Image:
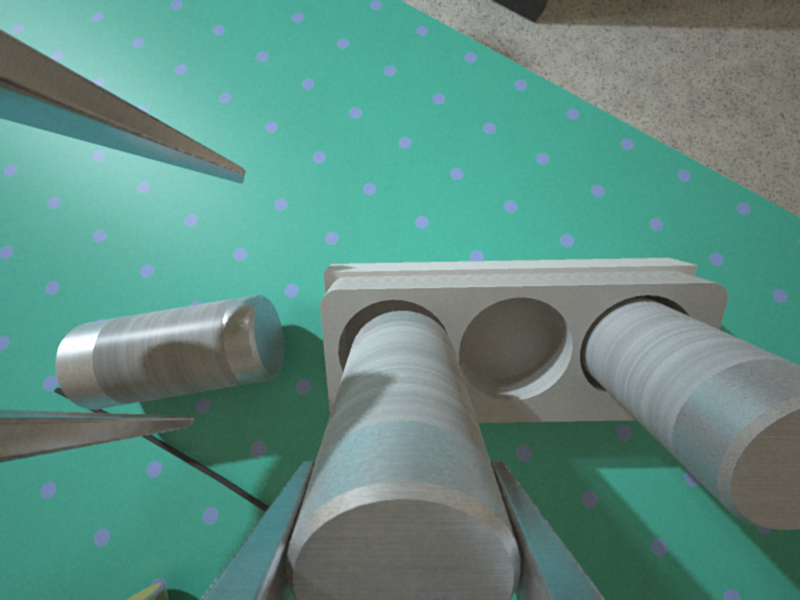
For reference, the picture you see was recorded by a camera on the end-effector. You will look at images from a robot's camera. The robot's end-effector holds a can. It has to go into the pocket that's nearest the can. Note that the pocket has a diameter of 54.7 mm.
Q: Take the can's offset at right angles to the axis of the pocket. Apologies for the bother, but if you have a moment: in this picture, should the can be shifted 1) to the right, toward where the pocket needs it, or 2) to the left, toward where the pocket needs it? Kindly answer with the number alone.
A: 2
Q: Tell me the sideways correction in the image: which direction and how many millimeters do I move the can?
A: Left, 4 mm
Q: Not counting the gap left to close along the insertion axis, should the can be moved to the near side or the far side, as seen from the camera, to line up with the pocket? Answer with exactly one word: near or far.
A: far
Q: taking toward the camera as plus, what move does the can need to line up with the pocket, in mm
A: -1 mm
